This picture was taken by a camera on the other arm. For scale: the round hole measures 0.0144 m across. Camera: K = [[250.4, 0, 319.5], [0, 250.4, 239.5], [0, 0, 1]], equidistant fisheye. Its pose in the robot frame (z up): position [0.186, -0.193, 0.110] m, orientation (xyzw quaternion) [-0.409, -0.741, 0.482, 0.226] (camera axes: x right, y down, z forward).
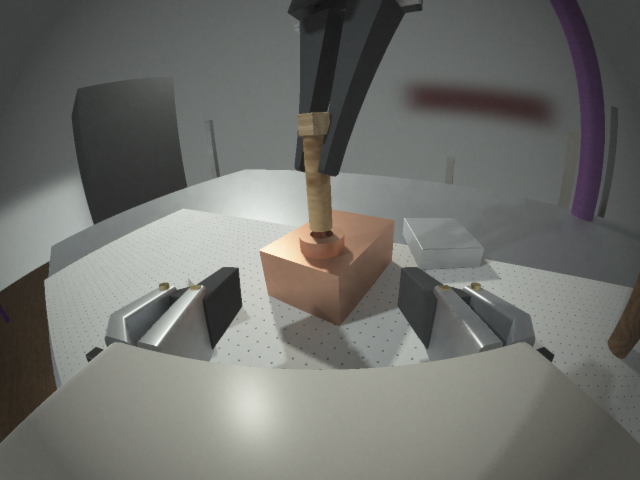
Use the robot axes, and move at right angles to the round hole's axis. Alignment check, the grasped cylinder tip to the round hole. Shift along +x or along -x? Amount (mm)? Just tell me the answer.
0.0 mm

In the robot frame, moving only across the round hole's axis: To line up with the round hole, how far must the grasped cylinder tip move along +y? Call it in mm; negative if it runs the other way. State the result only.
0.1

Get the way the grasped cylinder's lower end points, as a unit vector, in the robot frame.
[0.00, 0.00, -1.00]

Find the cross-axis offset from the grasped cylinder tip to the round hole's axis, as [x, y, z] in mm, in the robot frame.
[0.0, 0.1, 0.0]

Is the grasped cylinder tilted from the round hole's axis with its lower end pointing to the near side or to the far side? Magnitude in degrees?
0 deg

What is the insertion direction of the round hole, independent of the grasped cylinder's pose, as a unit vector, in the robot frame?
[0.00, 0.00, -1.00]

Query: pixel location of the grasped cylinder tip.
[321, 227]

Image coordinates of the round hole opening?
[321, 233]

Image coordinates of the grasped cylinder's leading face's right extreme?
[332, 226]

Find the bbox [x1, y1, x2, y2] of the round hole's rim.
[309, 229, 333, 238]

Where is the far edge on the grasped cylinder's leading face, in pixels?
[320, 223]

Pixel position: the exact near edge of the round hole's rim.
[321, 238]

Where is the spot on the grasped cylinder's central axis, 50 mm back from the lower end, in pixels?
[315, 143]

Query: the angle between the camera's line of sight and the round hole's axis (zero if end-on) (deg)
66 deg

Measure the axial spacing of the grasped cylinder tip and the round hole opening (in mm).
4.1 mm

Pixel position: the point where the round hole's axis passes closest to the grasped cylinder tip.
[321, 227]

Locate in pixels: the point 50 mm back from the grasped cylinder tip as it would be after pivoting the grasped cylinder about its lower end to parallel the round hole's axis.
[315, 143]

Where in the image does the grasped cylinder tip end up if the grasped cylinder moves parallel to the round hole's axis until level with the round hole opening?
[321, 233]
